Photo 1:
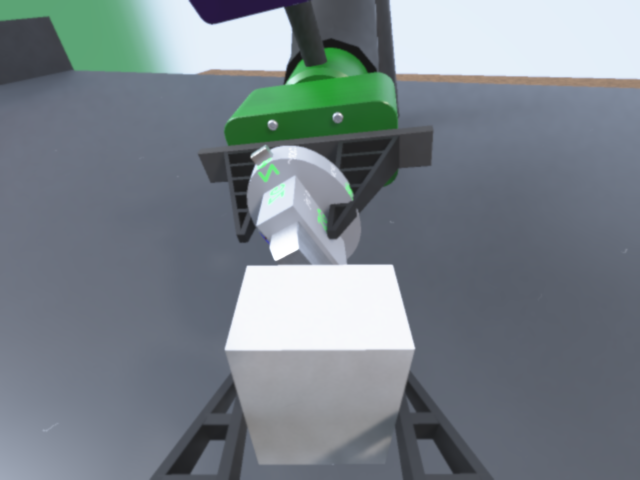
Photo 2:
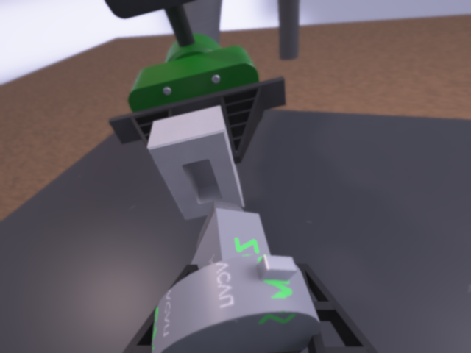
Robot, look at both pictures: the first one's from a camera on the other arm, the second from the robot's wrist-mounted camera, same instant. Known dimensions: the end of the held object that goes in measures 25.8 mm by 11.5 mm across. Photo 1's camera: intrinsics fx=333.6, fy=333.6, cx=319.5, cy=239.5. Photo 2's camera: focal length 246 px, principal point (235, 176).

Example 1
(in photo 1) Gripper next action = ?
Turn the held object 31.4 degrees anticlockwise, as seen from its tail end. Move the held object 0.51 cm to the right. Then push it straight in.
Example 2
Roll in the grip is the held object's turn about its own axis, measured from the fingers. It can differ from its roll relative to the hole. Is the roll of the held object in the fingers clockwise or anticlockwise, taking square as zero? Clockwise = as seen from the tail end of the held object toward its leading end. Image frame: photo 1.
clockwise
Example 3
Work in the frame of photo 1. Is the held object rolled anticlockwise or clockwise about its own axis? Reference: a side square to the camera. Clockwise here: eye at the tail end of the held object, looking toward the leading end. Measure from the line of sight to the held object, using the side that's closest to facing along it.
clockwise
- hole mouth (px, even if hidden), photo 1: (319, 334)
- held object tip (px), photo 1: (304, 274)
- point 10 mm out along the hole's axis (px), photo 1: (319, 307)
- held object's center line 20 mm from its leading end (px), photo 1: (305, 239)
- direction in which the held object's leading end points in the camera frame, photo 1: [0.02, 0.60, -0.80]
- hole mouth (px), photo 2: (203, 183)
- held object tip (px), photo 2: (217, 219)
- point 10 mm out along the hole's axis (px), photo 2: (204, 197)
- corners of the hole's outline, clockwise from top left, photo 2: (181, 165), (209, 158), (222, 198), (198, 204)
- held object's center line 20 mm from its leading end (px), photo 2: (222, 264)
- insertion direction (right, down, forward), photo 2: [-0.13, -0.65, 0.75]
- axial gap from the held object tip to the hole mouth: 2.43 cm
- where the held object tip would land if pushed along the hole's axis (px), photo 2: (213, 180)
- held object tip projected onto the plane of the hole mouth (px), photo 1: (301, 334)
